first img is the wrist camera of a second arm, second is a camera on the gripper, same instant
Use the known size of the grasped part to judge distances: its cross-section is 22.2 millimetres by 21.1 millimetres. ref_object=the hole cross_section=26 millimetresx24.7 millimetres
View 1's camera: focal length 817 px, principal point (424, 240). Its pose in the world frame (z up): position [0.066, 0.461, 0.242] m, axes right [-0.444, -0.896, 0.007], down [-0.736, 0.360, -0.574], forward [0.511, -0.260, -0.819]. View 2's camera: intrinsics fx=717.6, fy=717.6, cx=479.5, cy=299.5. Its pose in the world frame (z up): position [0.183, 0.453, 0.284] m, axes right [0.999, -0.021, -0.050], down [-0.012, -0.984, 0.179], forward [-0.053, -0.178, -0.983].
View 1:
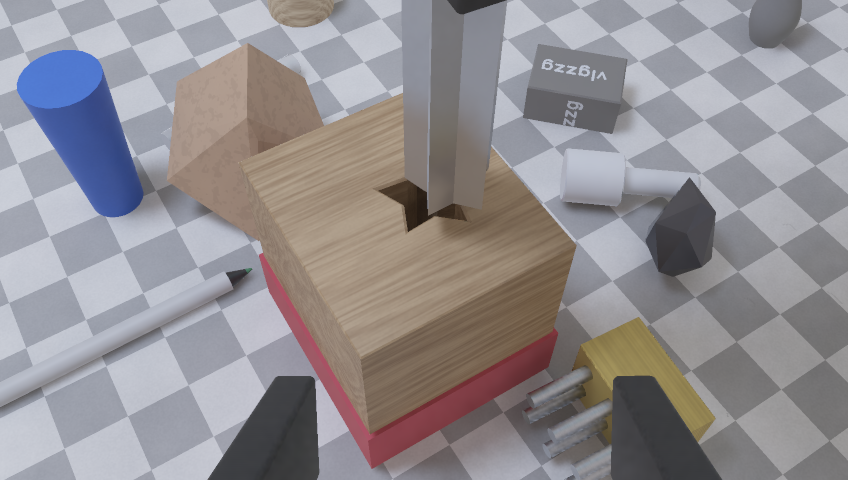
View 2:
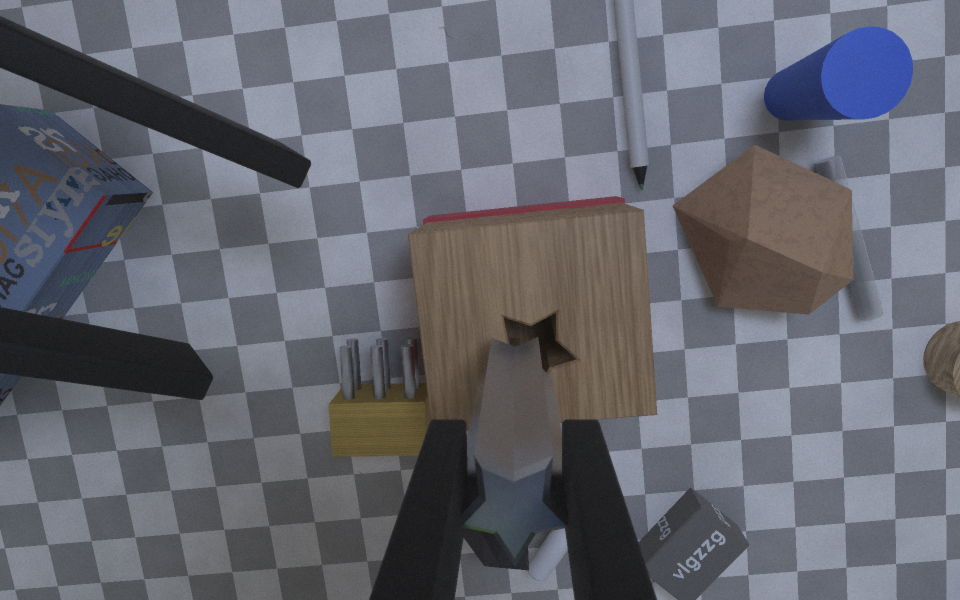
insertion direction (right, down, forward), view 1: [-0.01, 0.57, 0.82]
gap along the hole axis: 7.0 mm
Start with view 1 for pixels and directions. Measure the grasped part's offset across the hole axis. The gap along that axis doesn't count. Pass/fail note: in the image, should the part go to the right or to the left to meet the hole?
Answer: To the left
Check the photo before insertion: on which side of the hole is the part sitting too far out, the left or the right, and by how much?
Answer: The right, 5.4 mm
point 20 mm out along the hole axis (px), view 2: (534, 368)
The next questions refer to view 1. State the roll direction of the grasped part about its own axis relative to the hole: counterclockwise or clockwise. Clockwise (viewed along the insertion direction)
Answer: clockwise
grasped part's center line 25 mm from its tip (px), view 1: (452, 119)
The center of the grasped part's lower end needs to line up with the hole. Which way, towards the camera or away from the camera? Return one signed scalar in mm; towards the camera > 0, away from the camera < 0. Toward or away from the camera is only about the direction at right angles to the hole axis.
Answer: -3.3
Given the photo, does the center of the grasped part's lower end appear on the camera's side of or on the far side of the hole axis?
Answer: camera's side
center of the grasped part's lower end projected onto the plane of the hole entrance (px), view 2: (515, 360)
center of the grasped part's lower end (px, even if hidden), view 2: (515, 366)
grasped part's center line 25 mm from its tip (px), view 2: (515, 392)
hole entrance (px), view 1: (428, 192)
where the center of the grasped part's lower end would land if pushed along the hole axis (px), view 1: (448, 203)
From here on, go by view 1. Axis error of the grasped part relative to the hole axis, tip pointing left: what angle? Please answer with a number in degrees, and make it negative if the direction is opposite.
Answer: 0
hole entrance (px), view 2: (533, 350)
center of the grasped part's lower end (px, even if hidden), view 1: (448, 186)
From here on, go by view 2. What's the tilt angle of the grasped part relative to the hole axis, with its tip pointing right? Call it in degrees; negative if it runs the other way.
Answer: 0
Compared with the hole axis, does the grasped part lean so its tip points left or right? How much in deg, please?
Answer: 0 degrees
